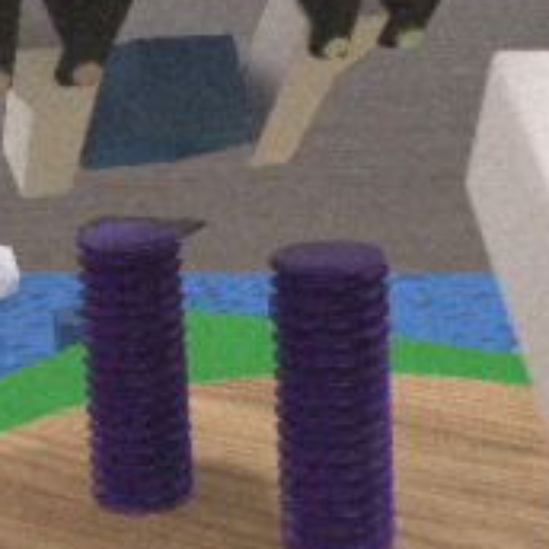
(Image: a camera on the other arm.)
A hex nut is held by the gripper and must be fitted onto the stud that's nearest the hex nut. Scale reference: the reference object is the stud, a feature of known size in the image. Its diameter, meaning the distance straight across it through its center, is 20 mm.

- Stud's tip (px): [127, 232]
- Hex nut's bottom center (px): [161, 150]
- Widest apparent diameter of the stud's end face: 99 px
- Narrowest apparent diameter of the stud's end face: 22 px
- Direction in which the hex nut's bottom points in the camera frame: [0.13, 0.98, -0.12]
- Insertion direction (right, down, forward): [0.06, 0.98, 0.19]
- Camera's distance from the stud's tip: 24.9 cm
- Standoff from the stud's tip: 14.5 mm
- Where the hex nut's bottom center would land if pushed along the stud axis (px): [166, 228]
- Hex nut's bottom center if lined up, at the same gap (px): [122, 154]
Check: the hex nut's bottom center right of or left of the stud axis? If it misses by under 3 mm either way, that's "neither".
Right
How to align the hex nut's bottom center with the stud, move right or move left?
Left
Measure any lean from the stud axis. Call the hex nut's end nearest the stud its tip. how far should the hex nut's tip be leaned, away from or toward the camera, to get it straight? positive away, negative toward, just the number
+18°
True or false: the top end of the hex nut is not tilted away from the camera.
False
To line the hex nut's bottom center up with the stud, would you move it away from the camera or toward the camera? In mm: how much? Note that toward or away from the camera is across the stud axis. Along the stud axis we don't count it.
Unclear from this view: somewhere between 7.0 mm toward and 4.0 mm away. I'd look again from closer, or from another side.
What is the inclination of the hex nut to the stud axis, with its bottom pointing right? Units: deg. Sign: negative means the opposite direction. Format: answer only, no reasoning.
5
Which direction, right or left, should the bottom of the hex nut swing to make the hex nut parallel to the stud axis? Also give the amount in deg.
5° left
